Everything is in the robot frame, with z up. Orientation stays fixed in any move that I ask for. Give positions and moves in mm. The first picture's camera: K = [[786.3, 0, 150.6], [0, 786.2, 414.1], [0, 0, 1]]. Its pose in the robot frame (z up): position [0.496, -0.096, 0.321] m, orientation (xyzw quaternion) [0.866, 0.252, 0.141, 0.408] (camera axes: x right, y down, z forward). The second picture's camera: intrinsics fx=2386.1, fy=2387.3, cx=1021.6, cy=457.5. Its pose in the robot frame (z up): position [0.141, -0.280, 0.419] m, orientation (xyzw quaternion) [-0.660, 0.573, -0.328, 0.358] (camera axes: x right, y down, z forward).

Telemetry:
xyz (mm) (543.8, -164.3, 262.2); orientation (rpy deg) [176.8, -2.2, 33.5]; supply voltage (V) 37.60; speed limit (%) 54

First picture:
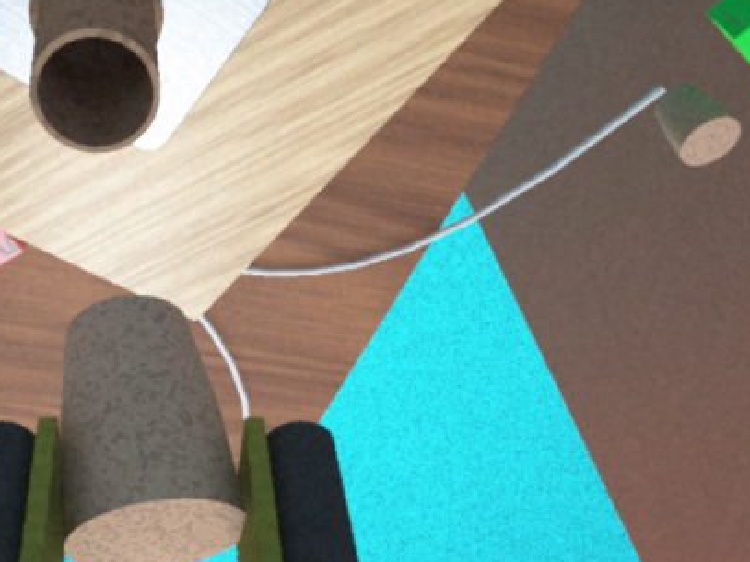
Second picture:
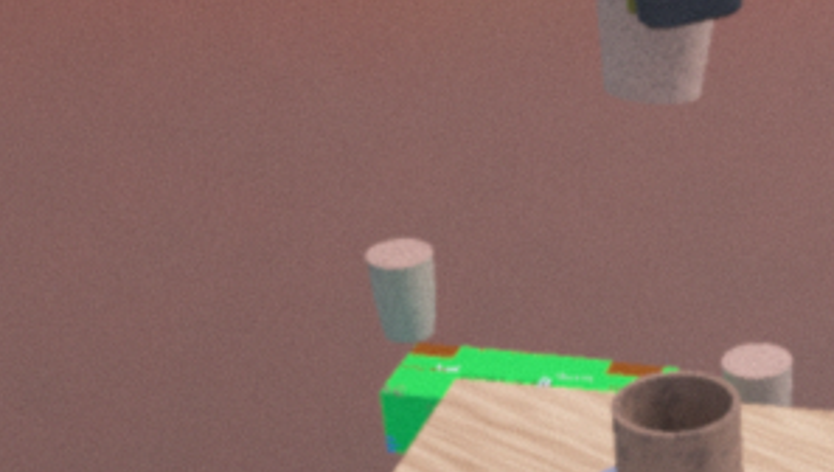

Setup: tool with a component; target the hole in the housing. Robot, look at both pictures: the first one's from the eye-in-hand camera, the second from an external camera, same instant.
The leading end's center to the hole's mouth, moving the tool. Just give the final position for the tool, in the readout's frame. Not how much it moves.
(539.4, -166.4, 198.0)
